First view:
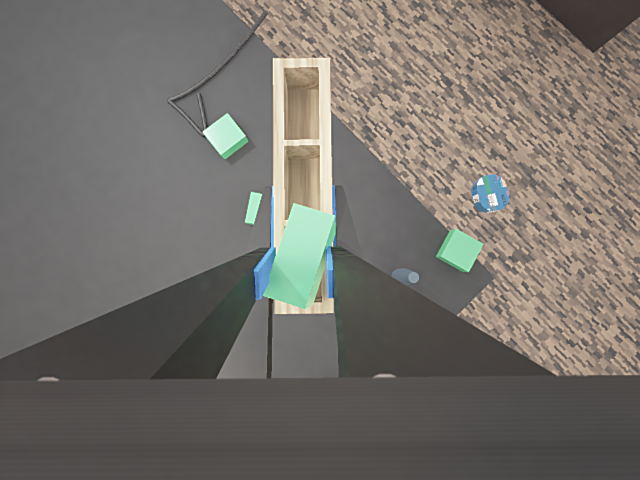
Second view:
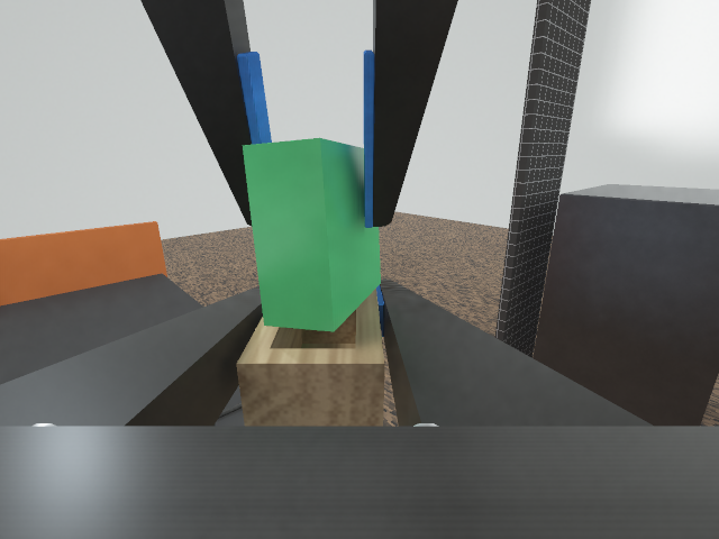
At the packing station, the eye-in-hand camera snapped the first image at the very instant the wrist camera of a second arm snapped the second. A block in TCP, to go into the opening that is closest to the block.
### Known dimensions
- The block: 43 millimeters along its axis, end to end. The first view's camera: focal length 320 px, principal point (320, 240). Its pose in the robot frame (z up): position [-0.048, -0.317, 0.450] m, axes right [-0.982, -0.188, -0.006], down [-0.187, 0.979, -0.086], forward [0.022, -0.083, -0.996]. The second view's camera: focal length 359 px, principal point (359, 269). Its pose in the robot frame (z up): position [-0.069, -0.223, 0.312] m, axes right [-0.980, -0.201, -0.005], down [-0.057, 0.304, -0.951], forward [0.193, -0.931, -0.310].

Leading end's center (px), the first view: (308, 263)
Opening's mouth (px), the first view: (303, 263)
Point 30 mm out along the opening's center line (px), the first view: (299, 264)
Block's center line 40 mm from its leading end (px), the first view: (300, 255)
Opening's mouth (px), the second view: (321, 309)
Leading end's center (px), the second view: (331, 301)
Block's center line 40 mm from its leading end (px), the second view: (321, 161)
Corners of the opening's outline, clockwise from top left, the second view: (298, 282), (356, 282), (355, 348), (269, 348)
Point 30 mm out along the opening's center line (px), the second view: (317, 209)
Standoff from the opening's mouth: 2.6 mm
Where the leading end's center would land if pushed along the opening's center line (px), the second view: (331, 309)
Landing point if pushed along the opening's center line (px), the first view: (308, 263)
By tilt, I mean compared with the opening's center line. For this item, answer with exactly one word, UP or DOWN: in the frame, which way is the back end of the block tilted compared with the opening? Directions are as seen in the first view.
UP
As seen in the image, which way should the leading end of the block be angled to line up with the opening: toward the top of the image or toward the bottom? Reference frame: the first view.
top
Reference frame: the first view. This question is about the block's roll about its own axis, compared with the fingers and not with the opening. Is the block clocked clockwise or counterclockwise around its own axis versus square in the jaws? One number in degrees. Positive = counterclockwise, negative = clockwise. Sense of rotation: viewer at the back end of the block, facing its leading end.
-18
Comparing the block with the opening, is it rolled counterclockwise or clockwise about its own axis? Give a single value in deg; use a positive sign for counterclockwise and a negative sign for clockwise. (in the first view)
-18
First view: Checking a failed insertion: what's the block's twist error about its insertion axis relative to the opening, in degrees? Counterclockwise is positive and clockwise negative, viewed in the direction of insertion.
-18°
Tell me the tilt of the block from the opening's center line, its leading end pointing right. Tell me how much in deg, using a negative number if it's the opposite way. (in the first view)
3
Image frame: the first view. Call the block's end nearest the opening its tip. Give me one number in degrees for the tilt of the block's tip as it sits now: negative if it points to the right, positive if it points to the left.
-3°
